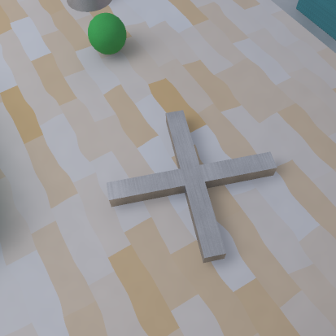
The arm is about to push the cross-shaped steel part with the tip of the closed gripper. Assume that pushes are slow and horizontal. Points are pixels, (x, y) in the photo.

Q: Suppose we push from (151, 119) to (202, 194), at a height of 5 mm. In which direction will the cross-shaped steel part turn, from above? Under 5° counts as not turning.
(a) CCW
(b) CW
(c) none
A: c
